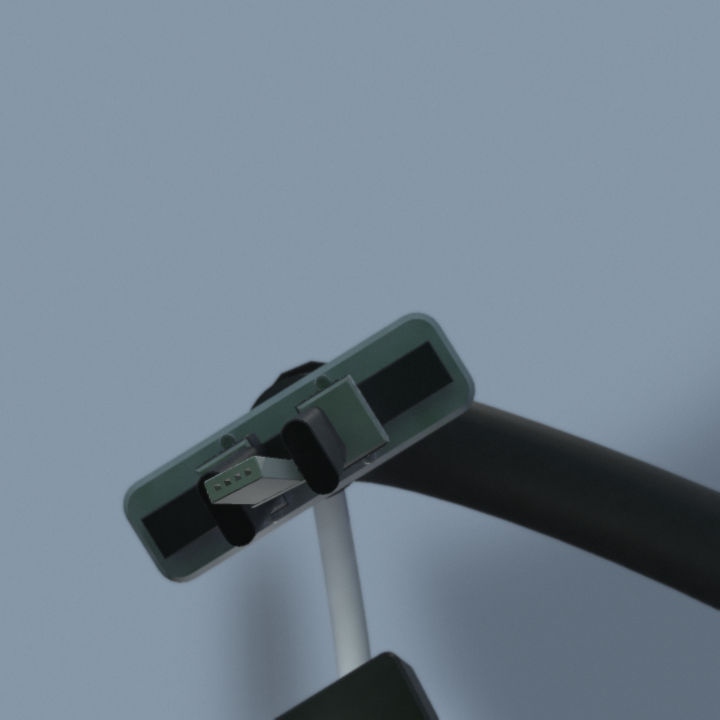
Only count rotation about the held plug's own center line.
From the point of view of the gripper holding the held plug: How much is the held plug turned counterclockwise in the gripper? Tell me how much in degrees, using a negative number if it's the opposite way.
8
